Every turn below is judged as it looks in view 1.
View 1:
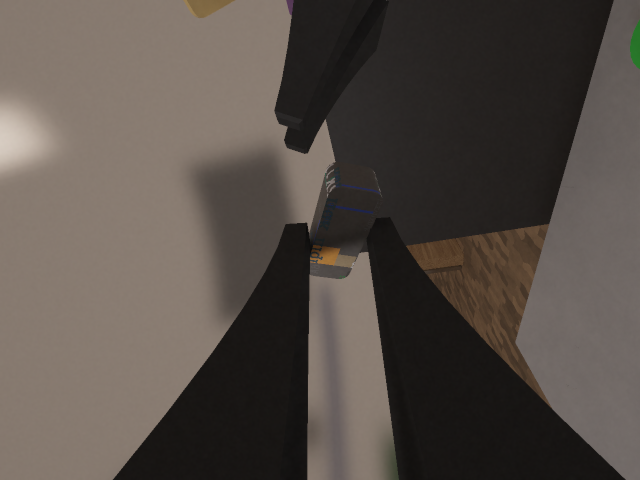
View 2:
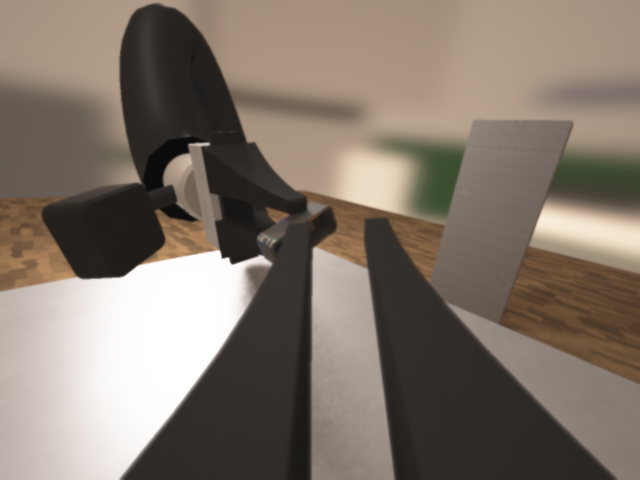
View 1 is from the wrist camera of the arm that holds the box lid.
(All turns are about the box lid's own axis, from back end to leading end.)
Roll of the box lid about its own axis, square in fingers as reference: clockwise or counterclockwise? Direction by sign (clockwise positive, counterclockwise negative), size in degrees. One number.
18
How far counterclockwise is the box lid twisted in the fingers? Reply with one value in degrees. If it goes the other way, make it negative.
-18
